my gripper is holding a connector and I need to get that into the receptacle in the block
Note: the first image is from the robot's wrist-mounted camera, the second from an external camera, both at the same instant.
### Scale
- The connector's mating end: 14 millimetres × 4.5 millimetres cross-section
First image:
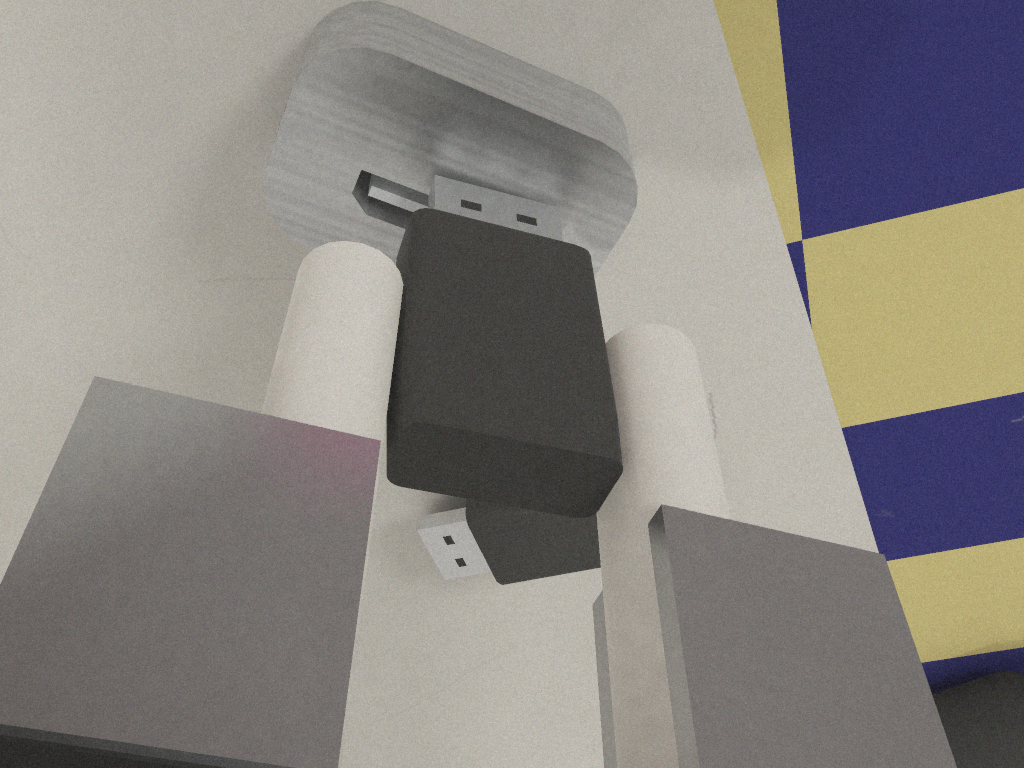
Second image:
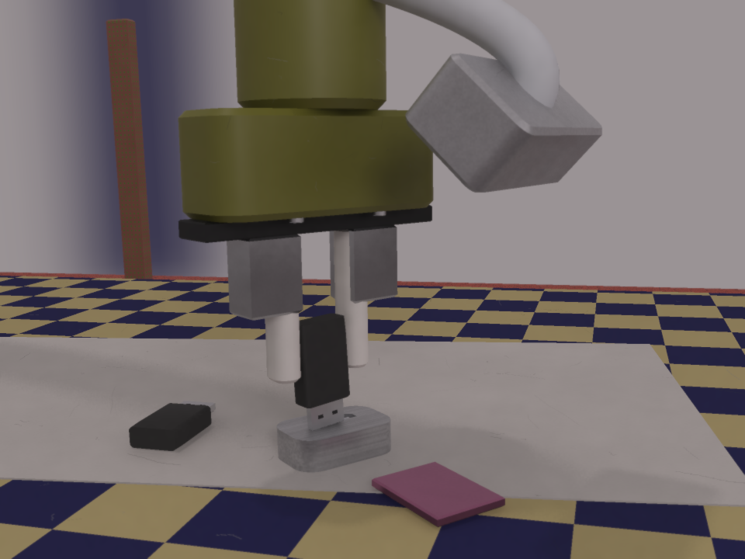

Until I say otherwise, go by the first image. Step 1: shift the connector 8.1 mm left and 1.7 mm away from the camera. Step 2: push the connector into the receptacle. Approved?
Not yet. Tilt the connector's tail end 2° left, pivoting on its tip. Turn it 6° clockwise, as seen from its tail end. Then make that move, and slide it straight in.
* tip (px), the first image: [491, 206]
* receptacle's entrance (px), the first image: [417, 212]
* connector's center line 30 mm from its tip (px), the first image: [501, 401]
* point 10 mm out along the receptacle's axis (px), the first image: [411, 266]
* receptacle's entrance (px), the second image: [335, 418]
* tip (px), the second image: [324, 424]
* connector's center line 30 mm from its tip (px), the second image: [319, 342]
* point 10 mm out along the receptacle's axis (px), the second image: [334, 391]
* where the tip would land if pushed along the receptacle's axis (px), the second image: [324, 425]
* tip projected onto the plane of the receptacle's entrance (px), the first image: [491, 204]
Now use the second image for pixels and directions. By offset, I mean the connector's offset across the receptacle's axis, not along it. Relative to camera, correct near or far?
Far
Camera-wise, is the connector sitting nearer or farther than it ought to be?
nearer
